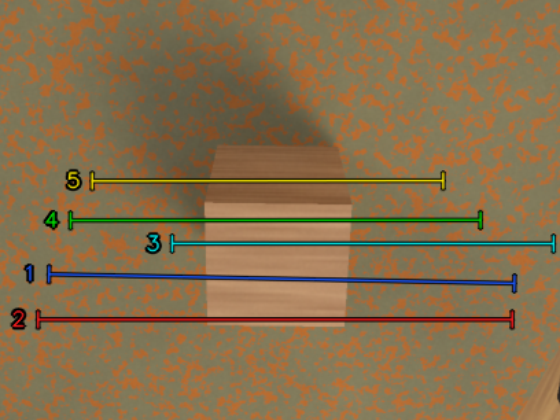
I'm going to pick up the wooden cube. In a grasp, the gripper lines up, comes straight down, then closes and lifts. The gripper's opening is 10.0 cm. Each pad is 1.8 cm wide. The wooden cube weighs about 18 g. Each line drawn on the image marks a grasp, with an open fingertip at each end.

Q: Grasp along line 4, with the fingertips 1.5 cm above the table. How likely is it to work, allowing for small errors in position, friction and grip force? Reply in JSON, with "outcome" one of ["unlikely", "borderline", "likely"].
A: {"outcome": "likely"}
